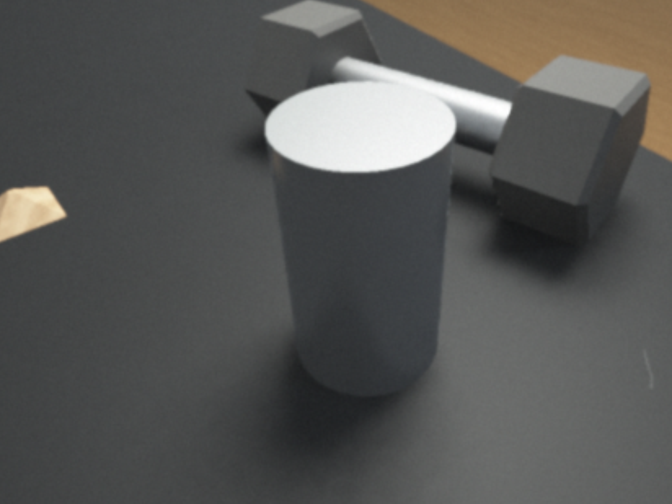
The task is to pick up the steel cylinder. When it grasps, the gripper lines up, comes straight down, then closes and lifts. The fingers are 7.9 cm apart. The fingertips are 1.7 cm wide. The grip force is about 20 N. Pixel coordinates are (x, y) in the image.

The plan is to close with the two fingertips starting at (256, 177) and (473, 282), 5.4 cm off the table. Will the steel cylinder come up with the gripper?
Yes.
